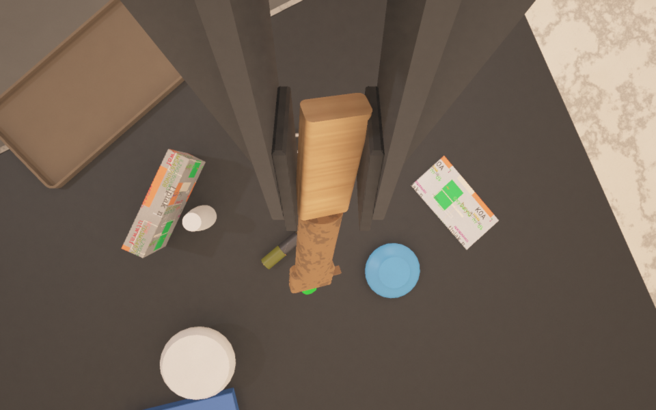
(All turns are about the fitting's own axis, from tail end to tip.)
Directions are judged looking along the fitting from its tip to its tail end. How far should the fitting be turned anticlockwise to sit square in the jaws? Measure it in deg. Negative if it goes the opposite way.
+17
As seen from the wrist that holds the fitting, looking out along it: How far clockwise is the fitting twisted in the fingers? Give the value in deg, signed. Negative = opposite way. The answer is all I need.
-17
